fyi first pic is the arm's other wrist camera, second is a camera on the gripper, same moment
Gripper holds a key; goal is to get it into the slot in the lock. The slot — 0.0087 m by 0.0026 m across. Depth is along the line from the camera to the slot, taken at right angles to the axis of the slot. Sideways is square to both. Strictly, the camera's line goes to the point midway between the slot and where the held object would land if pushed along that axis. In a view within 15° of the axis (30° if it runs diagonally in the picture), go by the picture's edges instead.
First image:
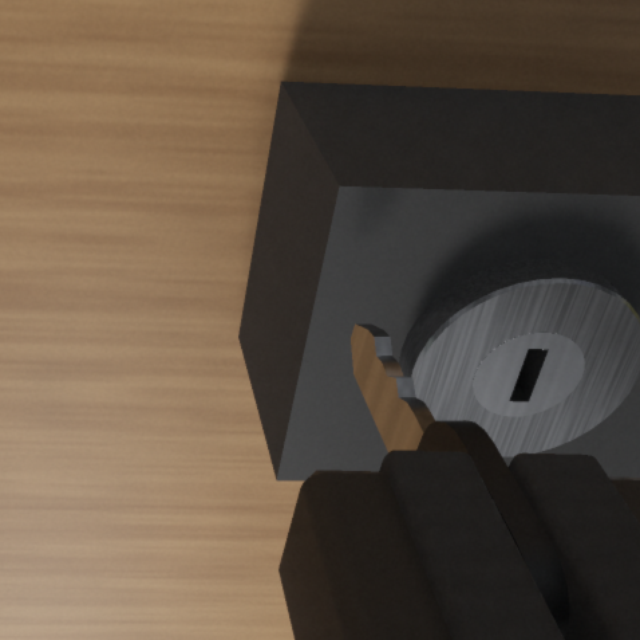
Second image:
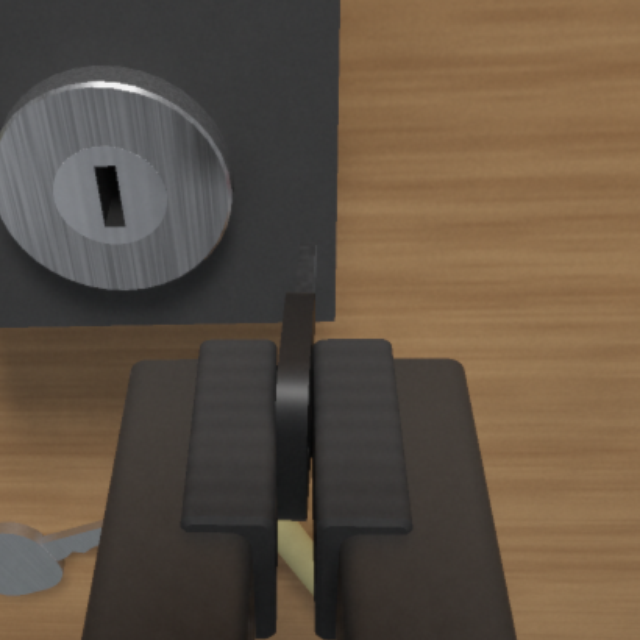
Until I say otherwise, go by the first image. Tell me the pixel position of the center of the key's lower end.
(360,331)

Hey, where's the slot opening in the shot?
(528,375)

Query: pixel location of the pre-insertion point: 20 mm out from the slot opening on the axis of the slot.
(622,513)

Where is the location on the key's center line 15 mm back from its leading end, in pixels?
(411,437)

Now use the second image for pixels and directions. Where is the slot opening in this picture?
(110,197)

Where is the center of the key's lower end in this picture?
(308,257)

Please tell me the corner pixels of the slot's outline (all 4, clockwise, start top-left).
(93,166), (115,165), (125,226), (104,227)

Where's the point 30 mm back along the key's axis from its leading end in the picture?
(295,420)

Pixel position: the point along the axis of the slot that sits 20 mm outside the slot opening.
(84,301)

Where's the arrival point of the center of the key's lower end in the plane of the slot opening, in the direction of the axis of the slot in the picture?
(308,247)

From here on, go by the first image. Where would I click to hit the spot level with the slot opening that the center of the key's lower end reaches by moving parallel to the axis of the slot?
(355,319)

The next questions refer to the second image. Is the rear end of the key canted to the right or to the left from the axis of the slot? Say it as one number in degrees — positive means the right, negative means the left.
-4

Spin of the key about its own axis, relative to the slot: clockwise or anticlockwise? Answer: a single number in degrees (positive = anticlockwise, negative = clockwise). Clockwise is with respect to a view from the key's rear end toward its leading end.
-1

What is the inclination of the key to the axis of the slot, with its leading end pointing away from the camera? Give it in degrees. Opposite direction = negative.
4

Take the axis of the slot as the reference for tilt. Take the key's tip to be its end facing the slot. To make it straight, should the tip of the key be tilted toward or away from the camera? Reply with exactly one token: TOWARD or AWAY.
TOWARD

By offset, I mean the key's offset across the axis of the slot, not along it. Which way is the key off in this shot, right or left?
It's off to the right.

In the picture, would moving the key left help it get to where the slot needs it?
Yes

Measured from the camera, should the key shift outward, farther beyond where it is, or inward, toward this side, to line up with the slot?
Inward

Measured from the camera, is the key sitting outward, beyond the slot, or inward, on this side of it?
Outward
